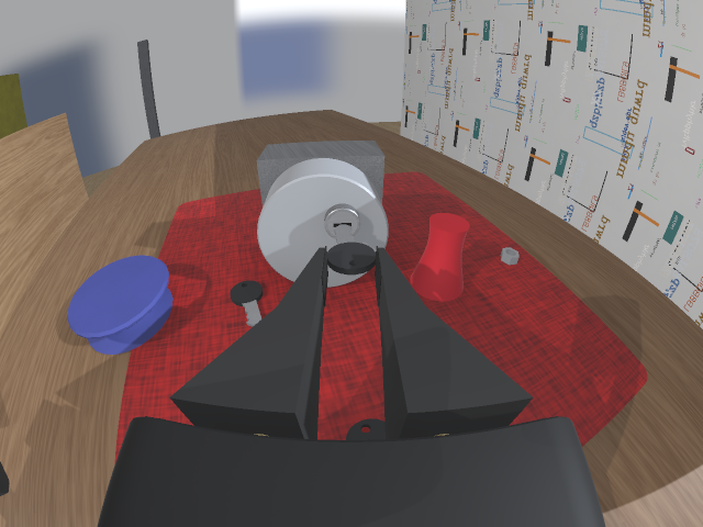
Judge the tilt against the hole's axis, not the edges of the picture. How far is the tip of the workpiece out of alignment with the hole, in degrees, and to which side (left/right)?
4 degrees, left

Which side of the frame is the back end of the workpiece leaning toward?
Right
